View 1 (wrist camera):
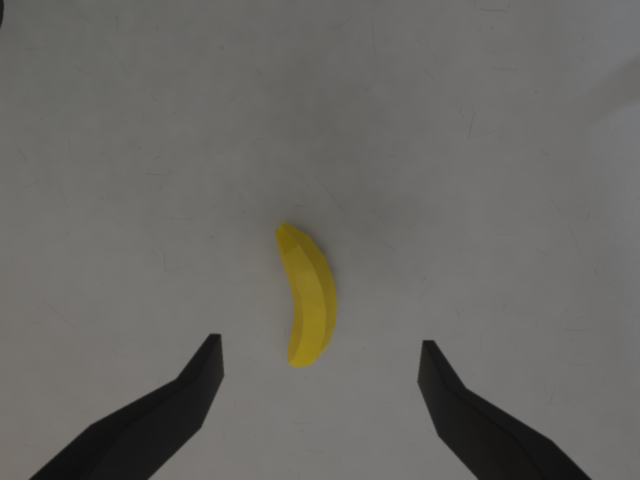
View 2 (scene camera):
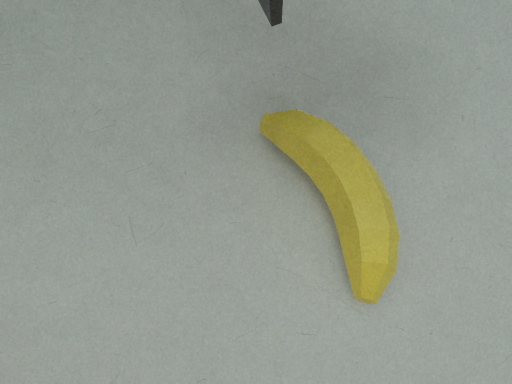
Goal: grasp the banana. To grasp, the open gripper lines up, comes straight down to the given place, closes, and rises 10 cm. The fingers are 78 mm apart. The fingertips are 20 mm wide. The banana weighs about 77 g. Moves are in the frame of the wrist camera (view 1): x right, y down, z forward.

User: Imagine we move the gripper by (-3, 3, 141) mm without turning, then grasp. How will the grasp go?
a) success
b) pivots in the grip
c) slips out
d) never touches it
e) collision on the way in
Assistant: a

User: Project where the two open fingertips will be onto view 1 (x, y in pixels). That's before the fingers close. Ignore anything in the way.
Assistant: (270, 297) and (363, 300)

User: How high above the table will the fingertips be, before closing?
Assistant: 7 mm

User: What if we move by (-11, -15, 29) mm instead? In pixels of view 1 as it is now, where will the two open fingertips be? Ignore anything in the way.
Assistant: (219, 303) and (379, 307)

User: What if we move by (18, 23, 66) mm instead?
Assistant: (286, 353) and (415, 357)

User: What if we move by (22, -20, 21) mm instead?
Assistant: (283, 295) and (452, 300)

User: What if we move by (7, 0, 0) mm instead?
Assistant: (241, 355) and (438, 361)

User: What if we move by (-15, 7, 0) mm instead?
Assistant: (185, 373) and (382, 379)

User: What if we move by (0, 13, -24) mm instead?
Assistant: (200, 424) and (443, 432)

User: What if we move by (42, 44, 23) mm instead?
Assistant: (326, 430) and (493, 435)
